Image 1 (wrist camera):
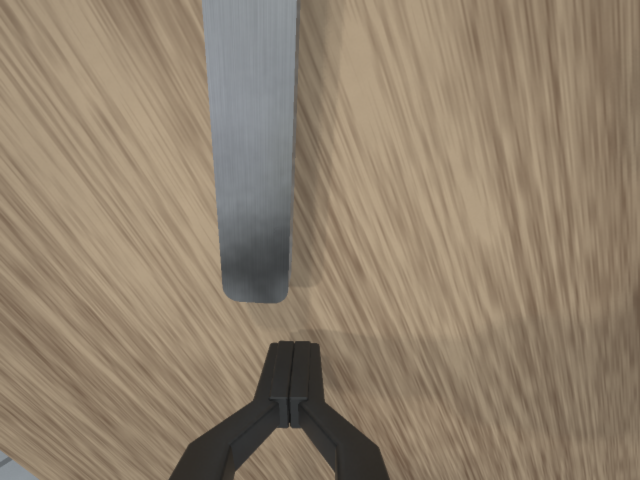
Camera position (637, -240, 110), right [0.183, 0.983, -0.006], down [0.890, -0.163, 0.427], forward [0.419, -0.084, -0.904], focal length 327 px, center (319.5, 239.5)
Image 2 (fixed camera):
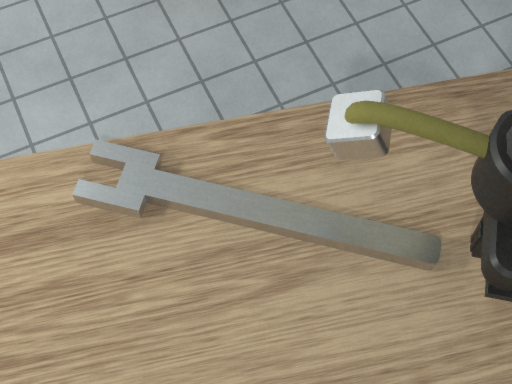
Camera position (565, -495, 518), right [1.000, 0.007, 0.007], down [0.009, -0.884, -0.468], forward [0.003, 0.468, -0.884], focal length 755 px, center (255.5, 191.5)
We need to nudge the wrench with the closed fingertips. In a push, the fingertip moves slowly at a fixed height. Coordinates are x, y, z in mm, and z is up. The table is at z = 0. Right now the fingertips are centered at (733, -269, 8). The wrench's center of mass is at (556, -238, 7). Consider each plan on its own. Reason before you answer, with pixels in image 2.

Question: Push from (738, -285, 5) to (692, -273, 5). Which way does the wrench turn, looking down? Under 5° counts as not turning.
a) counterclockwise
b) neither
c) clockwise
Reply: Center of mass: (241, 207)
Path: (489, 267) to (424, 252)
The line of the push goes through the center of mass.
That leaves almost no lever to turn it.
Answer: b

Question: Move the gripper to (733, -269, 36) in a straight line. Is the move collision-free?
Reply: Path of the gripper's tip: (480, 245) to (491, 229)
Height above the table: 8 mm to 36 mm
Nothing is in the way.
Answer: Yes.
